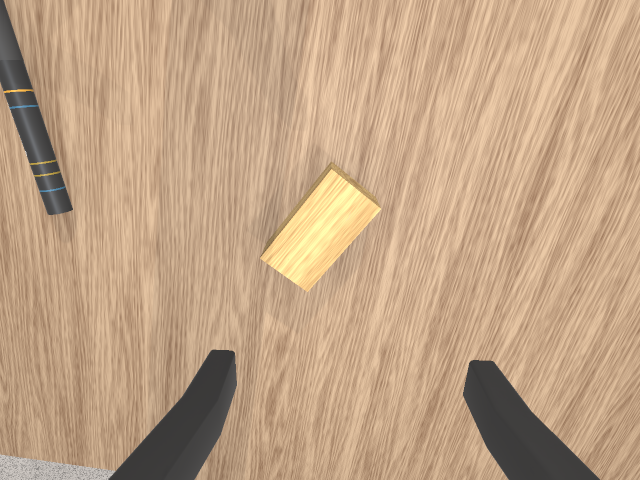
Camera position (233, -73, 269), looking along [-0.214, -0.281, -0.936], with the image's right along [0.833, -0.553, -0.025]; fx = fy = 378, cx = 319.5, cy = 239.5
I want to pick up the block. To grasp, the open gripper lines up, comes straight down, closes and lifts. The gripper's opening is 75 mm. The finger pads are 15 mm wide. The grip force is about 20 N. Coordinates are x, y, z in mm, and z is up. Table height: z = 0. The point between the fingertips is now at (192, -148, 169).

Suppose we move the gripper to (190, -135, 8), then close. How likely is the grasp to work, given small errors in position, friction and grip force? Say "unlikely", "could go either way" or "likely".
likely
